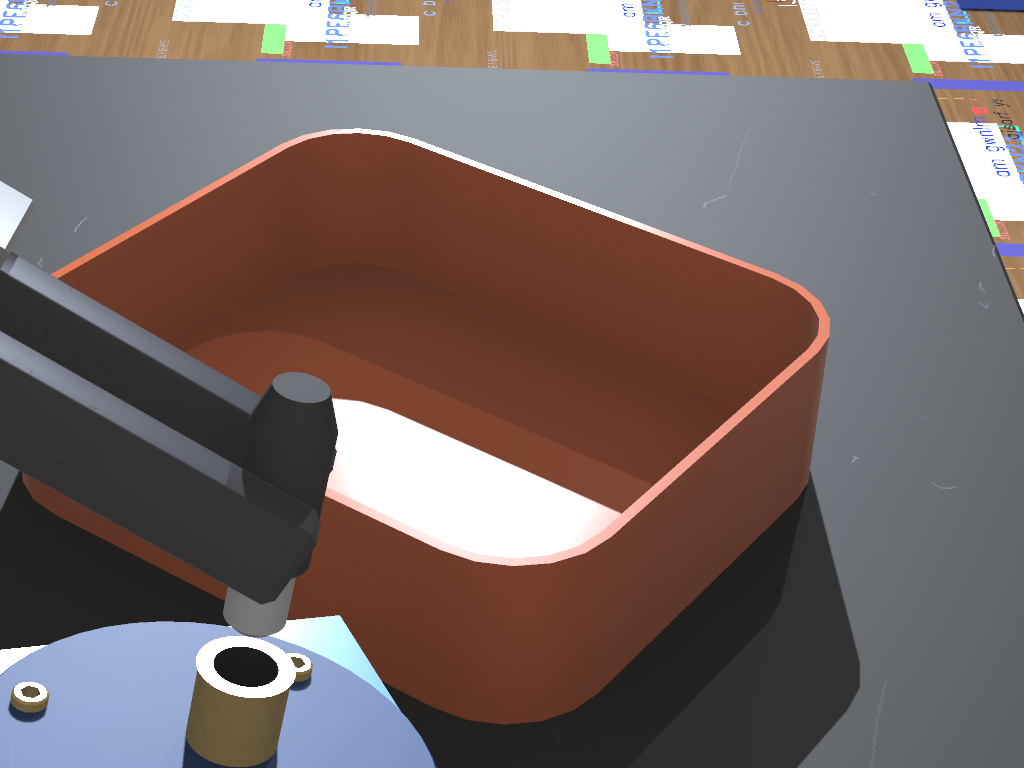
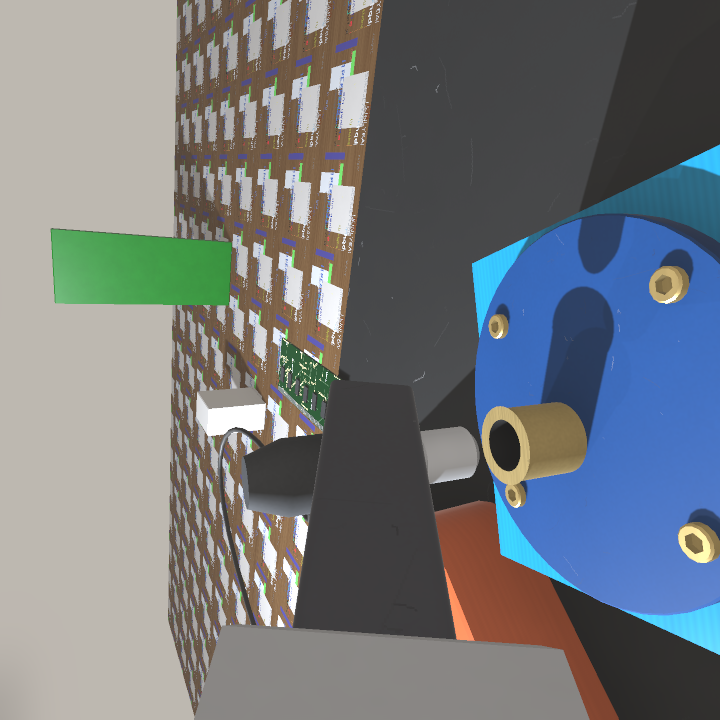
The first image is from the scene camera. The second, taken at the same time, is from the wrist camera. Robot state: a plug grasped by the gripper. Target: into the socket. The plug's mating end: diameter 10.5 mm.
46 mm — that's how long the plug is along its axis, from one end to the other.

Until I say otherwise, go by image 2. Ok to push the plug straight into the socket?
Yes. It's lined up and straight, so slide it straight in.
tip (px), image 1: [253, 624]
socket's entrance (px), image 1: [246, 666]
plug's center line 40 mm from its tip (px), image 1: [295, 419]
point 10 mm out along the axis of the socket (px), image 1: [255, 618]
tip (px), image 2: [469, 451]
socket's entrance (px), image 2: [504, 445]
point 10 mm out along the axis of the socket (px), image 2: [463, 451]
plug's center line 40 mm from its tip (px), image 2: [278, 478]
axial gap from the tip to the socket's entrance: 9 mm
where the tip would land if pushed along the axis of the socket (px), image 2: [504, 445]
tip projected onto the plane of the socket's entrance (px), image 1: [244, 666]
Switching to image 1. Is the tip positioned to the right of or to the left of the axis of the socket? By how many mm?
0 mm
